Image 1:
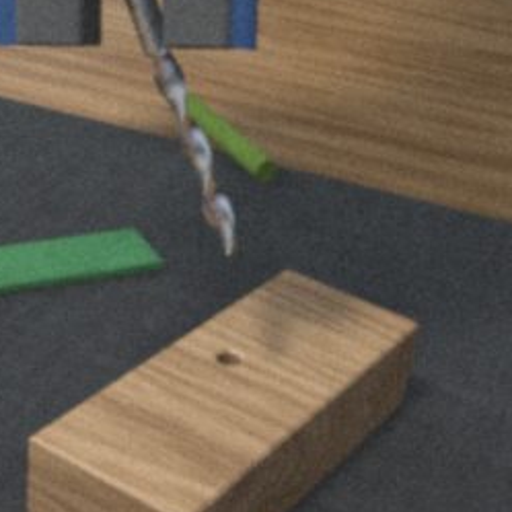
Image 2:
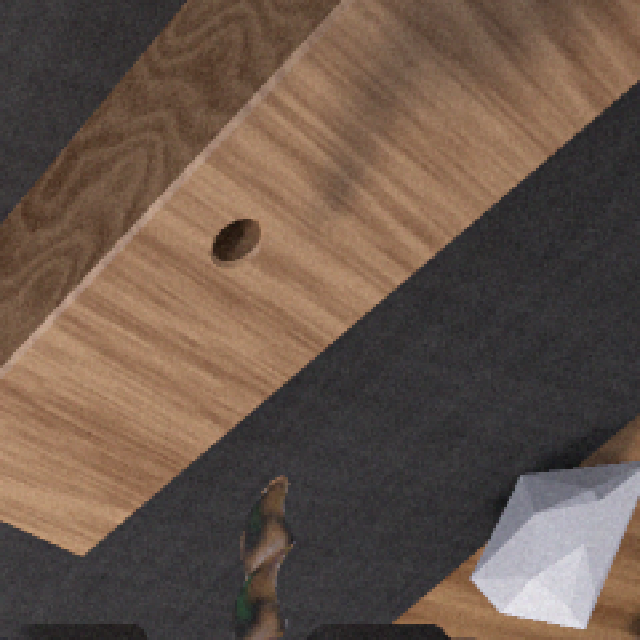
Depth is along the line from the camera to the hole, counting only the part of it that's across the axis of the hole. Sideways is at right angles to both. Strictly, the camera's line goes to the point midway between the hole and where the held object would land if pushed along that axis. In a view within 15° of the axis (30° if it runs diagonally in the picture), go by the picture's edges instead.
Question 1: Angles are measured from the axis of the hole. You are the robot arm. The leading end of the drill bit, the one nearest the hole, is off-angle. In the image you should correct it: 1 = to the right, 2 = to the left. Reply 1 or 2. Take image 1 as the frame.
2
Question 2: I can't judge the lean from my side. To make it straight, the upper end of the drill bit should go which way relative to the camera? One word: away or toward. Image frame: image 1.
toward
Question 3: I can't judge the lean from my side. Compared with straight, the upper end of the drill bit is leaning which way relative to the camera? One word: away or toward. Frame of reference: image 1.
away
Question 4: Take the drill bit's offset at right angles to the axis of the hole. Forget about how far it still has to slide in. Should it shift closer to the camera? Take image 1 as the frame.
No
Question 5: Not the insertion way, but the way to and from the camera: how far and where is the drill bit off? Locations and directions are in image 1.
9 mm too close to the camera
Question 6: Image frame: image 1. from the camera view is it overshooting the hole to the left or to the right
to the left
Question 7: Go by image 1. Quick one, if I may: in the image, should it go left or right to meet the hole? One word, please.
right
